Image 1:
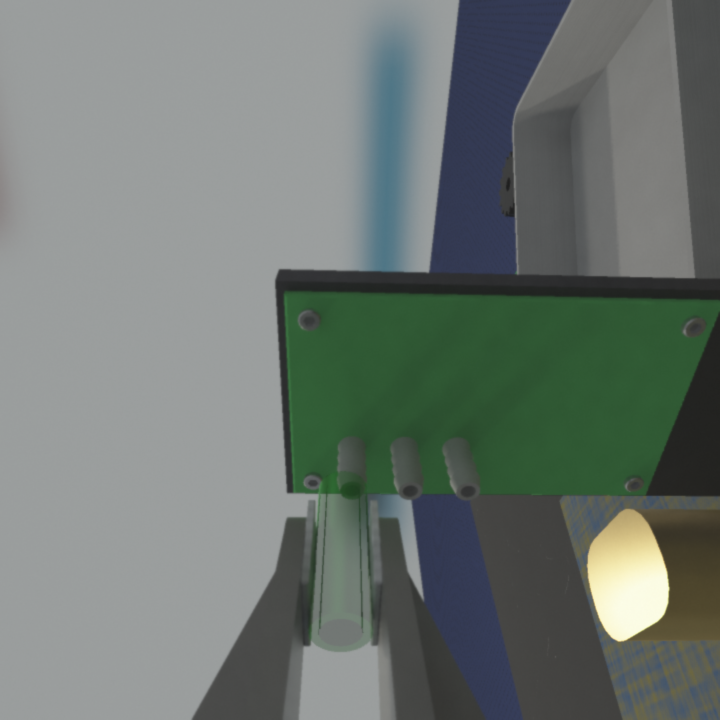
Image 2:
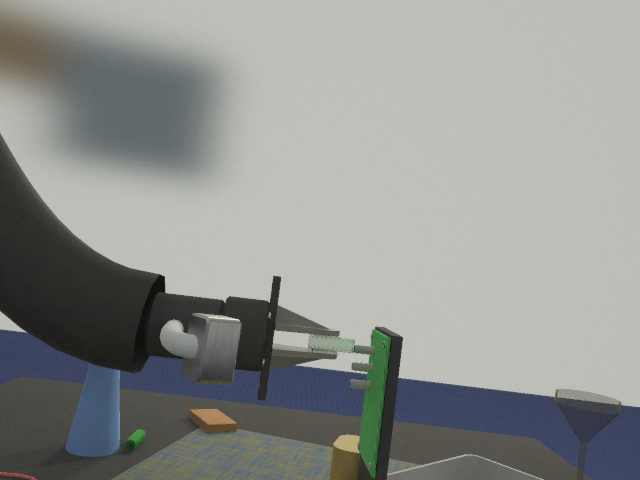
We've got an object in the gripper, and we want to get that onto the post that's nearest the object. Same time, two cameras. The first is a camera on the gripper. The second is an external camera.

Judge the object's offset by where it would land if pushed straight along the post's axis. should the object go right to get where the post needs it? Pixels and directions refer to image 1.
yes
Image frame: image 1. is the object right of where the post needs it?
no
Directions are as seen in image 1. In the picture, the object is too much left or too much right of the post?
Too much left
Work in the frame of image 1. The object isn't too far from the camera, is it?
No, it isn't.
